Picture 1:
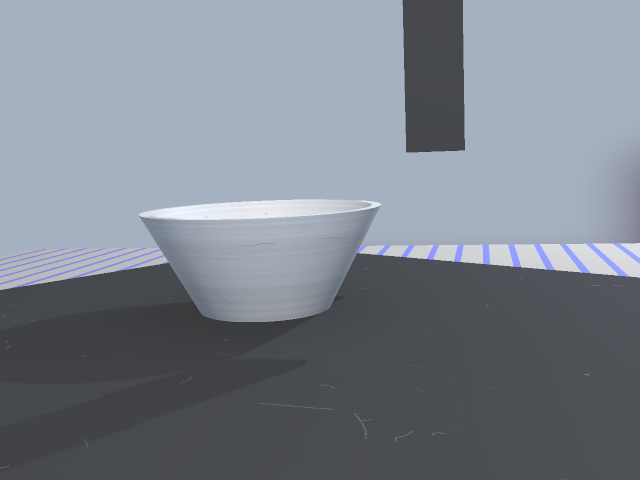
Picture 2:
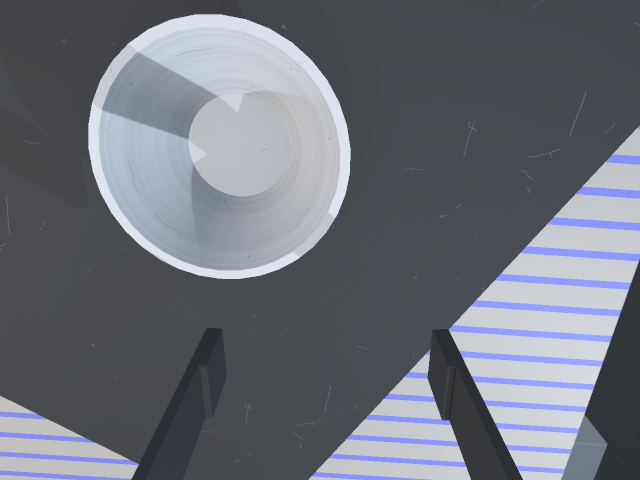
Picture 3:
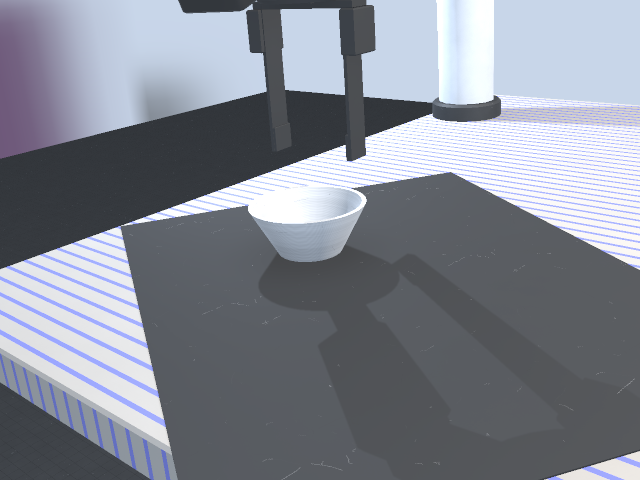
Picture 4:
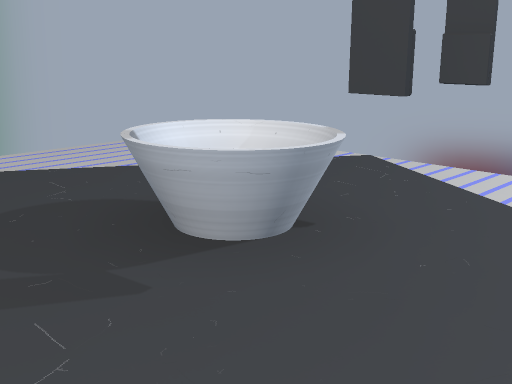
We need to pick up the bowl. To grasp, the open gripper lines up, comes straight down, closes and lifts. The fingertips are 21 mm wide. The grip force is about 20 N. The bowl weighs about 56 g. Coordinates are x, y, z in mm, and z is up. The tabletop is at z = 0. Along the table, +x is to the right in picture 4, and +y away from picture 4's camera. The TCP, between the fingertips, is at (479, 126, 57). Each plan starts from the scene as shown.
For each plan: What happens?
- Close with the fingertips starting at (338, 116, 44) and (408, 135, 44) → The fingers miss it, and close on air.
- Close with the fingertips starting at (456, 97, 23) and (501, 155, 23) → The fingers miss it, and close on air.
